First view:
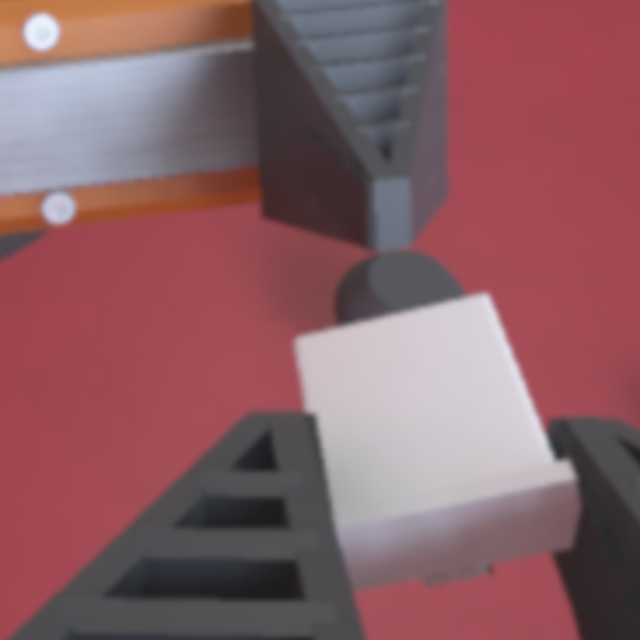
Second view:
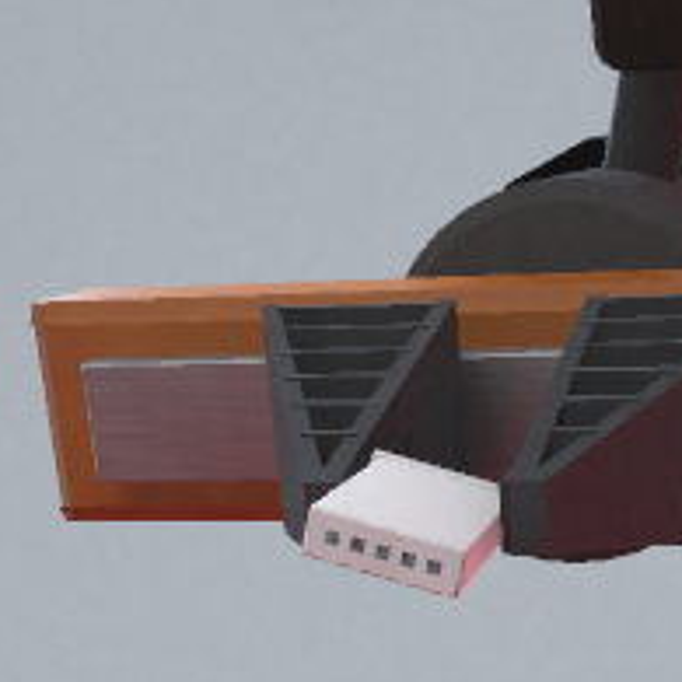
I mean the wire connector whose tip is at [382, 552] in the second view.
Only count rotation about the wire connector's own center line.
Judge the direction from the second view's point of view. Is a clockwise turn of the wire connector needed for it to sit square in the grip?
no
